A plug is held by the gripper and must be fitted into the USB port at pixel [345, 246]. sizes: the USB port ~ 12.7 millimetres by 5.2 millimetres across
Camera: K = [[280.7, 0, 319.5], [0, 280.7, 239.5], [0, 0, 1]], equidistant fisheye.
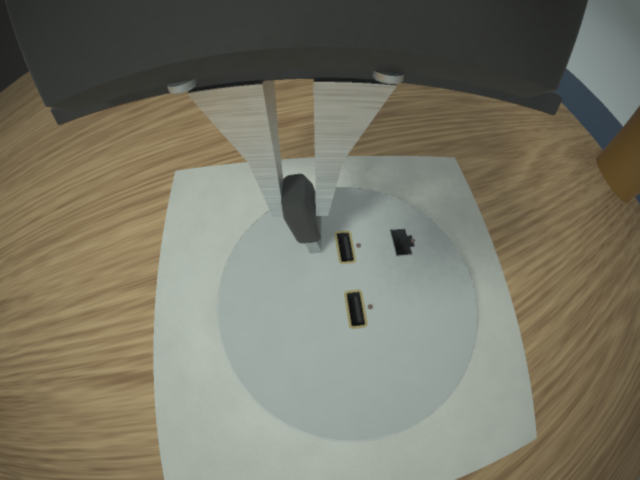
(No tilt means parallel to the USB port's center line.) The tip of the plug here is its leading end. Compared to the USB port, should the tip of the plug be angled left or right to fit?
Left.
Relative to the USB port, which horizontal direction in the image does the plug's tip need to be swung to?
Left
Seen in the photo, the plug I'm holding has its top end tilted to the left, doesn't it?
Yes
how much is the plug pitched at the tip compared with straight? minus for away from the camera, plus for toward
-4°
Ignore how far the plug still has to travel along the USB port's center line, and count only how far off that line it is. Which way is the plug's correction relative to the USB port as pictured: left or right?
Right
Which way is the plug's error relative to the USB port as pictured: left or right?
Left
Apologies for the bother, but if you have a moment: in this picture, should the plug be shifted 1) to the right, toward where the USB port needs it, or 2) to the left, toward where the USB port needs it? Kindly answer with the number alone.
1
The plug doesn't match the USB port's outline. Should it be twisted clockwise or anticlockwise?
anticlockwise
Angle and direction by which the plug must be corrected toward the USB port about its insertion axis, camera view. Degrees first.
7° counterclockwise
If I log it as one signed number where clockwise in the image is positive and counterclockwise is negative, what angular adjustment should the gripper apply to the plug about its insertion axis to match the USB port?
-7°
